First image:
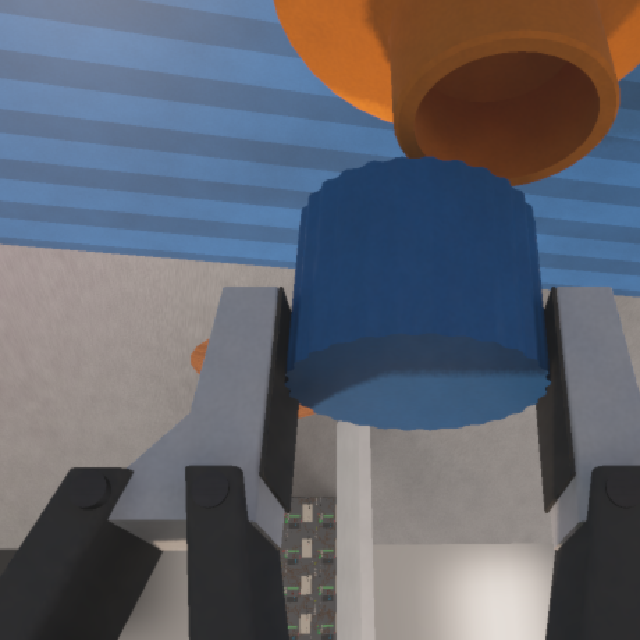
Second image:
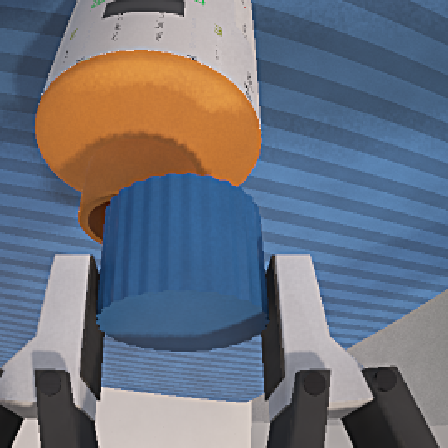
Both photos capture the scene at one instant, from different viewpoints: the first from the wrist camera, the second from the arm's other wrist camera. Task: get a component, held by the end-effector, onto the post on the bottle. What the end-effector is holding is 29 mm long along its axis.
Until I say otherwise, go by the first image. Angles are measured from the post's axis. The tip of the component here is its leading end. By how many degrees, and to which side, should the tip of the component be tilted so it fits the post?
3° to the left
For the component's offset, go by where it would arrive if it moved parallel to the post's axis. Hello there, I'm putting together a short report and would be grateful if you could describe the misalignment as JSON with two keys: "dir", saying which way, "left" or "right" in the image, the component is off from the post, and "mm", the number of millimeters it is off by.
{"dir": "left", "mm": 16.2}
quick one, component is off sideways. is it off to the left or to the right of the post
to the left
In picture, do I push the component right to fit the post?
Yes
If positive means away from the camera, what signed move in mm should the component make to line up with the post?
-15.3 mm
